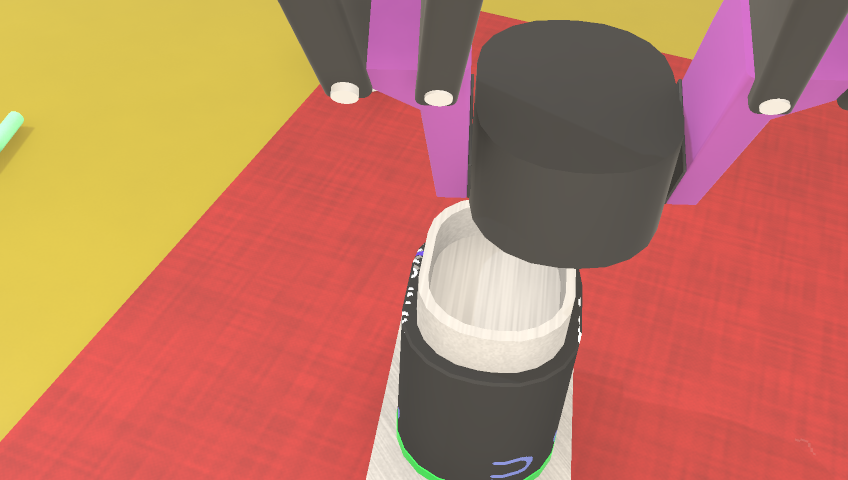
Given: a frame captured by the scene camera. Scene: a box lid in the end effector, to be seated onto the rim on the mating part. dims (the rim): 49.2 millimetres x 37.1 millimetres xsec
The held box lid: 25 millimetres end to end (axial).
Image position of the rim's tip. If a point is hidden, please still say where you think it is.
(499, 263)
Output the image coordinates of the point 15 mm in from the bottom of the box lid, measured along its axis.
(570, 129)
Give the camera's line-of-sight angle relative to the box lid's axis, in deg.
50 degrees
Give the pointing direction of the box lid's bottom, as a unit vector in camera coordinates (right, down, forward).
[-0.02, 0.71, 0.70]
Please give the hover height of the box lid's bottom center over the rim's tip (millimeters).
26.0 mm
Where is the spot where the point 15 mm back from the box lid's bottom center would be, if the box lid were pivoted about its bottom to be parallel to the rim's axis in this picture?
(571, 127)
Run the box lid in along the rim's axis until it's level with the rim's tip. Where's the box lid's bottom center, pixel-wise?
(544, 266)
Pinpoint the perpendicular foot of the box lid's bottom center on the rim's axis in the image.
(511, 180)
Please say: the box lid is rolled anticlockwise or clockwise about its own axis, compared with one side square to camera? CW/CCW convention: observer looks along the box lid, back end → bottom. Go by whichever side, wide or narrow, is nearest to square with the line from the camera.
anticlockwise
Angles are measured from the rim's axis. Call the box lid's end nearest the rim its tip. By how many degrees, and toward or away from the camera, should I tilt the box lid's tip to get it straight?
2 degrees, toward the camera.
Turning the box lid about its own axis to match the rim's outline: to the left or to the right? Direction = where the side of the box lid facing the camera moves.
left
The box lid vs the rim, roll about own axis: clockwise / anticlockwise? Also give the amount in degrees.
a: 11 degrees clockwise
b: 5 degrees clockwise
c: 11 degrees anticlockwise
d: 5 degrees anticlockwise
d
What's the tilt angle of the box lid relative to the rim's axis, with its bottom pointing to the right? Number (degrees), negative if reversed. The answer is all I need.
1
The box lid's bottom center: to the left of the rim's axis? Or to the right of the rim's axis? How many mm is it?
right, 10.9 mm
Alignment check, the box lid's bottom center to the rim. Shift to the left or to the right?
left
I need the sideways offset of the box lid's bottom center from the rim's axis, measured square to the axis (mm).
11.0 mm
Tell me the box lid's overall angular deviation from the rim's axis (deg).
3 degrees
